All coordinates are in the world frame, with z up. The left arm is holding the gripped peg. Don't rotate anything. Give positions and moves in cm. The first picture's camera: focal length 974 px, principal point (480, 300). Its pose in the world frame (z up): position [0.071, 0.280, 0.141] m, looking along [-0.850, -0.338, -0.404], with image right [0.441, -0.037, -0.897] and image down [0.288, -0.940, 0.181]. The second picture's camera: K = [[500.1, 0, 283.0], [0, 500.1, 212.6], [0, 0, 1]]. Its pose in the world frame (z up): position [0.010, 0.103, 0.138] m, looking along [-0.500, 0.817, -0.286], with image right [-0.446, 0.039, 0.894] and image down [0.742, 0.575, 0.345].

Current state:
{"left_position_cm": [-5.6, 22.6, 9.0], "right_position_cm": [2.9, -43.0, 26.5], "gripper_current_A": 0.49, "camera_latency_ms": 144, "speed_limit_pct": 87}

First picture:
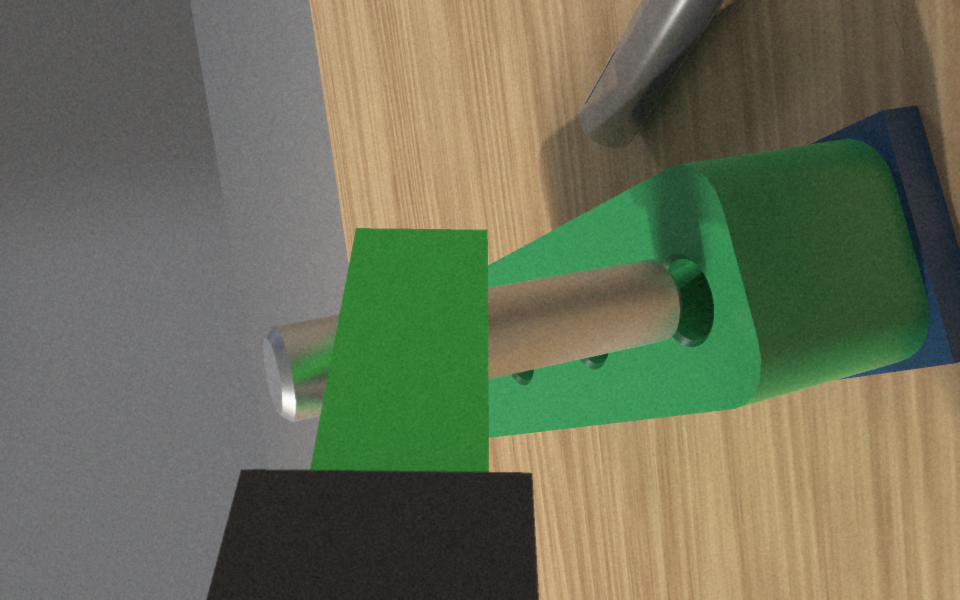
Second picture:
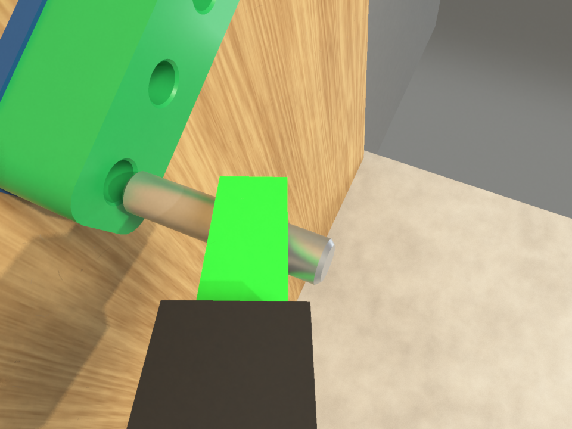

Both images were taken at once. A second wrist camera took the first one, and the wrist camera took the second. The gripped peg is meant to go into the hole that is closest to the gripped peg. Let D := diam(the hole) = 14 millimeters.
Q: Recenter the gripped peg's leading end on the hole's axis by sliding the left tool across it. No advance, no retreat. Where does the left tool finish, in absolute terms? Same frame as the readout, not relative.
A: [-5.6, 22.5, 9.0]
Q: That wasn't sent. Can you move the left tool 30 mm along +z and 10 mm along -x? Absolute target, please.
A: [-6.6, 22.6, 12.0]
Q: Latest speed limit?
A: 87%
